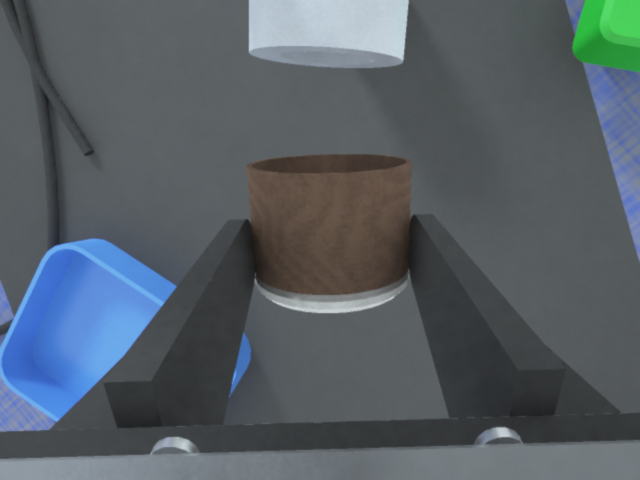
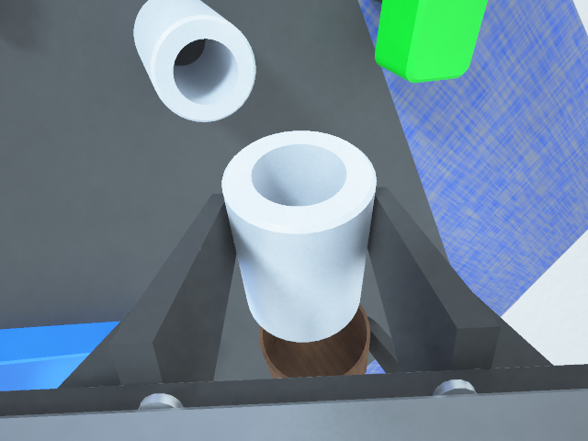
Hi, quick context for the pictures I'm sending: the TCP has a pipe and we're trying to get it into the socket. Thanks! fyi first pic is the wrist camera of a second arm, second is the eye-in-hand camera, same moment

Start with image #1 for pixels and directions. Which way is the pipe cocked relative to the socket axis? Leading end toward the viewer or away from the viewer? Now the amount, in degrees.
Toward, 1°
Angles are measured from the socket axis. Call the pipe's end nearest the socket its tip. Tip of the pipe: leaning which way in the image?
Left
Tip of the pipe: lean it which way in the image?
Right
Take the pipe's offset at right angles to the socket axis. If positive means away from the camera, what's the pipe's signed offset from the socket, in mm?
+3.6 mm
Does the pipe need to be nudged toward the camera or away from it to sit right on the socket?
Toward it
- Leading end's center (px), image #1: (326, 58)
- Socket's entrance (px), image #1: (329, 162)
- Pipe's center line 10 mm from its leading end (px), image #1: (328, 13)
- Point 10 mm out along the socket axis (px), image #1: (327, 121)
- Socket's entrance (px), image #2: (314, 330)
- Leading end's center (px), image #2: (303, 289)
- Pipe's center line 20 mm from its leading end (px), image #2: (302, 251)
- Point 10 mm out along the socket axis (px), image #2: (312, 317)
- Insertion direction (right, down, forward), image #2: [0.07, 0.64, 0.77]
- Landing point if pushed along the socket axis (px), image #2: (308, 322)
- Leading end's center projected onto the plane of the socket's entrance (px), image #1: (329, 160)
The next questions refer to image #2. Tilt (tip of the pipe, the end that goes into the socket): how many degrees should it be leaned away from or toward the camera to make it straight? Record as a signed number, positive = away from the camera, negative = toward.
3°
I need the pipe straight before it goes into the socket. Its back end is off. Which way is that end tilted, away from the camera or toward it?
Away from the camera.
